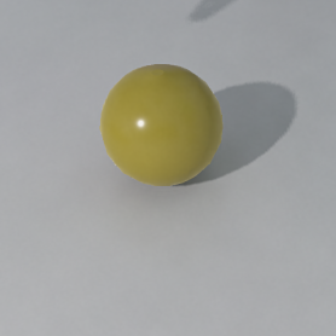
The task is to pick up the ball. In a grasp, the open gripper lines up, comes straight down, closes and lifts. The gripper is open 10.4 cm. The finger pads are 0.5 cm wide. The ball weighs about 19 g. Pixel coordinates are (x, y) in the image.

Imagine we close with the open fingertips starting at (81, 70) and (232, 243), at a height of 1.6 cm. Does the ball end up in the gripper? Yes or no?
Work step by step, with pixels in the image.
Way in: clear.
The fingers overlap it by 2.3 cm from their tips.
Width at the pads: 3.7 cm
Once gripped, the pads press on it about 20° from head-on.
Weight: about 19 g
Center of mass: (162, 125), 0.7 cm horizontally from the middle of where it's gripped
The pads can hold that.
Answer: Yes
